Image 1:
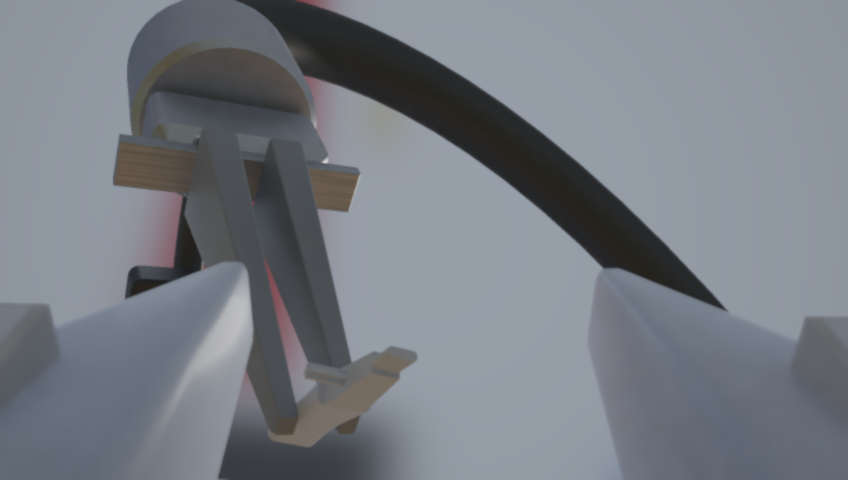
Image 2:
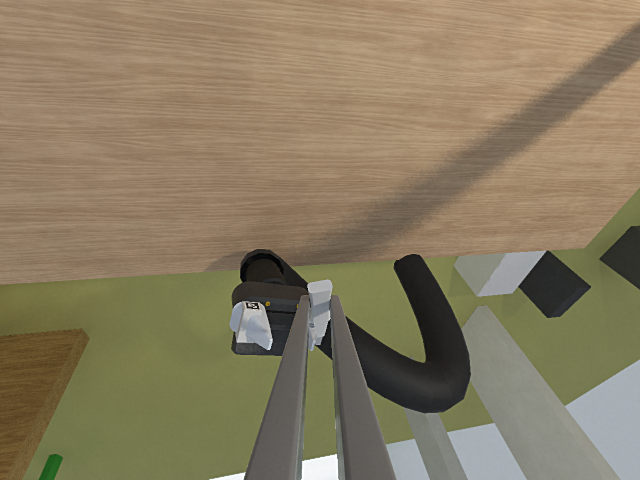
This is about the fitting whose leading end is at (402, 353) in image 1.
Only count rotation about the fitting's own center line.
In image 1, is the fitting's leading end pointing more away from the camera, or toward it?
Toward

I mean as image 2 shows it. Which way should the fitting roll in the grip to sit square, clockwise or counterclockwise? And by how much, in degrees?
11° clockwise

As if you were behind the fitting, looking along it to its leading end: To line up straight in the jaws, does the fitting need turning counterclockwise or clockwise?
Clockwise
